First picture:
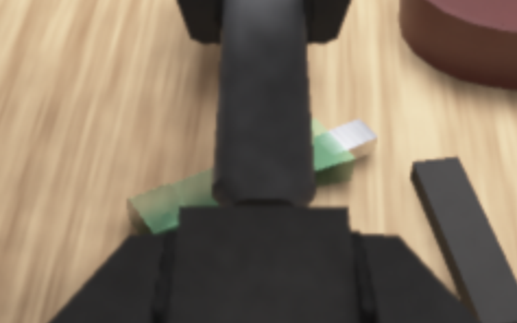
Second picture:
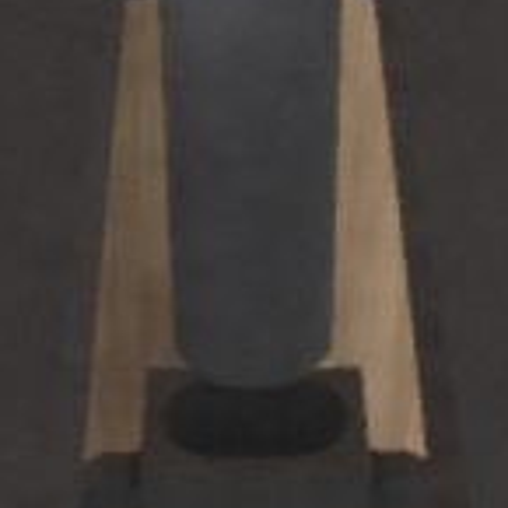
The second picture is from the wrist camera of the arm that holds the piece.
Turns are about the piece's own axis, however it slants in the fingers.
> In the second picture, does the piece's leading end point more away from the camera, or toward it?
Away
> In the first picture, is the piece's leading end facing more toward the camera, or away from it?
Toward
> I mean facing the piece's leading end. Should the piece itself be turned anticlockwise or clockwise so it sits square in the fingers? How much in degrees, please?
0 deg
